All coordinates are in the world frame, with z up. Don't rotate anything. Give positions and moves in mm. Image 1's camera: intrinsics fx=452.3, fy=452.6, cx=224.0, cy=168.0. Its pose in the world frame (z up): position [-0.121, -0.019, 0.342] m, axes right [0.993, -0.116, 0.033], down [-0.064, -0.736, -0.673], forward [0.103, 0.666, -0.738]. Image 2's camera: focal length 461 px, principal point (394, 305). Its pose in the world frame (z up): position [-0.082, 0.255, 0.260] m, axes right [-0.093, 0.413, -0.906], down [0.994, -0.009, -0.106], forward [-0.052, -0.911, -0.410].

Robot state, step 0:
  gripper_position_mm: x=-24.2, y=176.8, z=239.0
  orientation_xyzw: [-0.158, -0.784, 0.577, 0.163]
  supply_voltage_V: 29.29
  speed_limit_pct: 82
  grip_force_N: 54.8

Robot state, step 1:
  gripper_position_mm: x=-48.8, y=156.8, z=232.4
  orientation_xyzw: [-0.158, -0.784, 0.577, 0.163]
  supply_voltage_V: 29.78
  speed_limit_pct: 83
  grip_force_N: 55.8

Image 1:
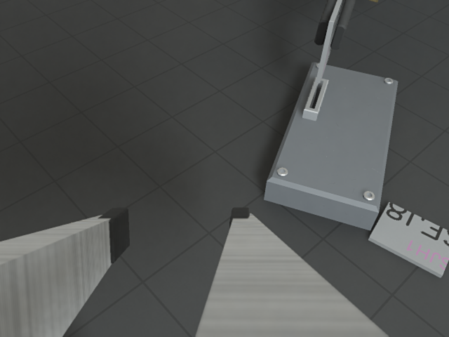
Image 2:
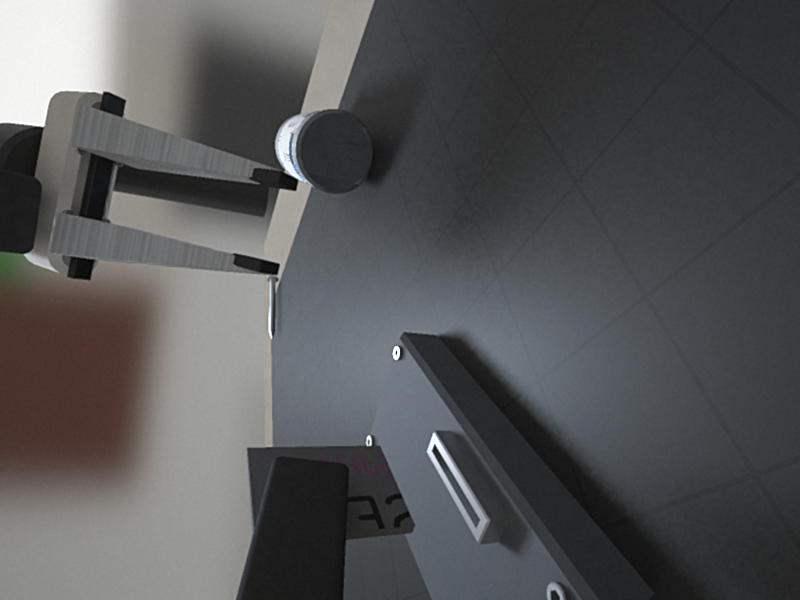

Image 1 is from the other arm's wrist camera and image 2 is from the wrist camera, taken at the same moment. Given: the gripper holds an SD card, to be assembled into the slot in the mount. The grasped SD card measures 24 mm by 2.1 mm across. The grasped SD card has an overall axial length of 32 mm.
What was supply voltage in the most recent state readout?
29.78 V
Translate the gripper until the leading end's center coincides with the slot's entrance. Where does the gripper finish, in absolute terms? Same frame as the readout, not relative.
x=-48.7, y=156.9, z=217.0
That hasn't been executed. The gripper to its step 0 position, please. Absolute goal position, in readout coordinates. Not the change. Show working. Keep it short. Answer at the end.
Now at x=-48.8, y=156.8, z=232.4
Move by x=24.6, y=20.0, z=6.6
x: -48.8 + 24.6 = -24.2
y: 156.8 + 20.0 = 176.8
z: 232.4 + 6.6 = 239.0
Final answer: x=-24.2, y=176.8, z=239.0
